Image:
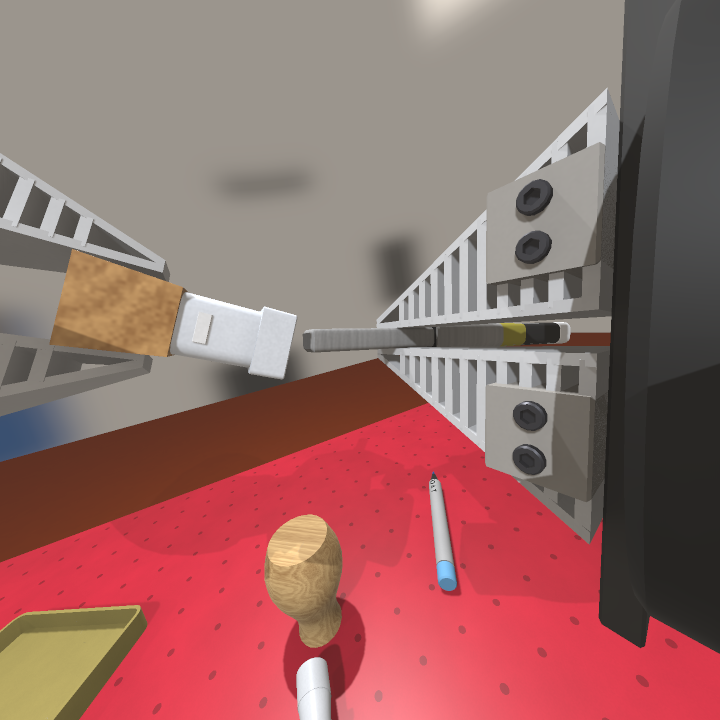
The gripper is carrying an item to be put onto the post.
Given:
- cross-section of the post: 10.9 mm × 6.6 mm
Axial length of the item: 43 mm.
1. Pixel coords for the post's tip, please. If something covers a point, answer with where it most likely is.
(306, 341)

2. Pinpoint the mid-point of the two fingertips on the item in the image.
(157, 316)

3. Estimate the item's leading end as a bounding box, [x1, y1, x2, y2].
[273, 315, 298, 380]

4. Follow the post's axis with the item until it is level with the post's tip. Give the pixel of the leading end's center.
(305, 345)

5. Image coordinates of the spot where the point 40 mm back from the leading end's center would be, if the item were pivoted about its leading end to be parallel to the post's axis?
(102, 353)

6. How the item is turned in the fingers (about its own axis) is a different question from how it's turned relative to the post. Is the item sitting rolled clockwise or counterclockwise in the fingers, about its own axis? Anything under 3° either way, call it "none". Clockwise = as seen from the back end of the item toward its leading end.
Clockwise

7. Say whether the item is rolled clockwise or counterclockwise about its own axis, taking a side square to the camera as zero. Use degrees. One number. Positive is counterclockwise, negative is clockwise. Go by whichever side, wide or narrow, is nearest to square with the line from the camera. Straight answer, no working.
0

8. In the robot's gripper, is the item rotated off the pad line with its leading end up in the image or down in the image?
Down

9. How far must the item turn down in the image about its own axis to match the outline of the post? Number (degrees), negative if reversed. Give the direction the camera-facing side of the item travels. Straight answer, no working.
-1

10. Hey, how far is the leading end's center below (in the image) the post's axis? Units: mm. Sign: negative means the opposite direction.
1

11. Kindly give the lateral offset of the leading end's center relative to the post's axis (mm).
2 mm
